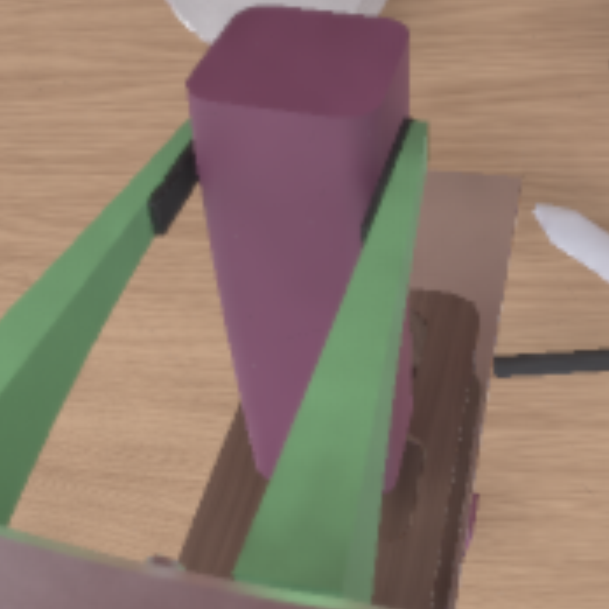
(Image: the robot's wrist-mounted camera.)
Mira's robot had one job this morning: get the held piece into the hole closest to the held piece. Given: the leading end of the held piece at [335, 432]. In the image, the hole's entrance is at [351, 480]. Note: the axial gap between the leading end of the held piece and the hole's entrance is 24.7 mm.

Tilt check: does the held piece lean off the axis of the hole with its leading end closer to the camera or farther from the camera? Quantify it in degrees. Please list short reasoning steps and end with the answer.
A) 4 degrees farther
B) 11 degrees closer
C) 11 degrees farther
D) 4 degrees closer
If it were straight, the held piece would be seen about 42° from end-on
It's seen about 38° from end-on
Its tail end leans 42 - 38 = 4° closer to the camera, so its leading end points farther from the camera
So: A
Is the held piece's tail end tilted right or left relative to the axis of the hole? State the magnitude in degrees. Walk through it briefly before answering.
Leading end at [335, 432]
50 mm back along its center line: [320, 303]
If it were straight, that would be at [313, 293]
The difference has a component of 5.6 px right
At about 4.17 px/mm, that's 5.6 / 4.17 = 1.3 mm
Its tail end leans asin(1.3 / 50) = 1° that way, so its leading end points left
So: 1 degree right
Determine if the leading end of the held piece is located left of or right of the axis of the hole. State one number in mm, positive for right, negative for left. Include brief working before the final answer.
Leading end at [335, 432], hole at [351, 480]
Gap along the axis ≈ 24.7 mm
Pushed straight in, it lands at [345, 488]
Its miss has a component of 6.9 px left
Scale that way ≈ 3.42 px/mm
Offset = 6.9 / 3.42 = 2.0 mm
So: -2.0
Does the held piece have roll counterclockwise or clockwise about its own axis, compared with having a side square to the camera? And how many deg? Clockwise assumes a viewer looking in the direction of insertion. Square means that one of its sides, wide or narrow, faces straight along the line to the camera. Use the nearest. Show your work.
Across its leading end, its midline runs from [267, 421] to [405, 443]
Square to the camera, that would run from [265, 438] to [405, 425]
So it's rolled about 18° clockwise
So: 18 degrees clockwise
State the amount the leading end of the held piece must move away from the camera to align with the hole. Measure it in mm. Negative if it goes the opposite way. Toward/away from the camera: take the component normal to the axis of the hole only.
+2.7
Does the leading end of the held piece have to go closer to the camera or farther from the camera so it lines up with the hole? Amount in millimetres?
2.7 mm farther
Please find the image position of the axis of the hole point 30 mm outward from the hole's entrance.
[339, 411]
